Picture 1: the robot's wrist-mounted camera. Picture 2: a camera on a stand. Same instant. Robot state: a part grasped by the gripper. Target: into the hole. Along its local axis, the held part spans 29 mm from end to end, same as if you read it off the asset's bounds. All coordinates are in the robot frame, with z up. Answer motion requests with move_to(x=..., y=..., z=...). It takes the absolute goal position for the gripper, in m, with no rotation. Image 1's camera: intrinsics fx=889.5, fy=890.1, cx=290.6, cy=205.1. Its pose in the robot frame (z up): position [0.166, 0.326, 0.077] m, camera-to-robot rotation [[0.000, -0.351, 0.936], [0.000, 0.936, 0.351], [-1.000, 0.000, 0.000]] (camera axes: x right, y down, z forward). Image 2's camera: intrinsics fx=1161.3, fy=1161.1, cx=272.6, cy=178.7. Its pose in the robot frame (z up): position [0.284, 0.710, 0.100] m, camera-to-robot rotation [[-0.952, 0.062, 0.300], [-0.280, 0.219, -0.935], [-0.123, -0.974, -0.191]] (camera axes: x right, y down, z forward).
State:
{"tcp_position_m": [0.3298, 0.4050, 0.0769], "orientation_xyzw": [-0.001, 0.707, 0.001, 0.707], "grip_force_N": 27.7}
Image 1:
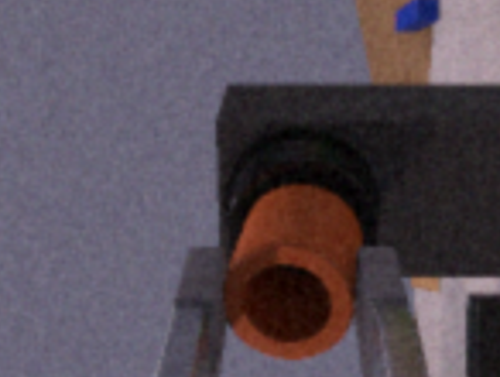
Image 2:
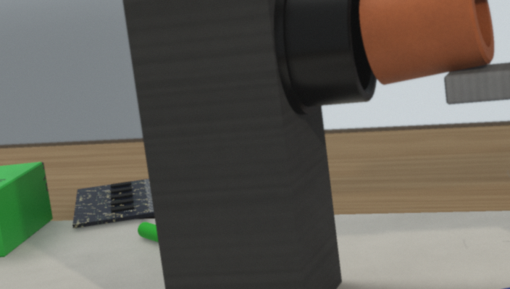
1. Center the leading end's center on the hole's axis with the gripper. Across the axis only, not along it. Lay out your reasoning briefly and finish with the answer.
Now at [0.3298, 0.4050, 0.0769]
Move by [0.0000, -0.0004, 0.0000]
x: 0.3298 + 0.0000 = 0.3298
y: 0.4050 - 0.0004 = 0.4046
z: 0.0769 + 0.0000 = 0.0769
So: move_to(x=0.3298, y=0.4046, z=0.0769)

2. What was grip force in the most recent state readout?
27.7 N
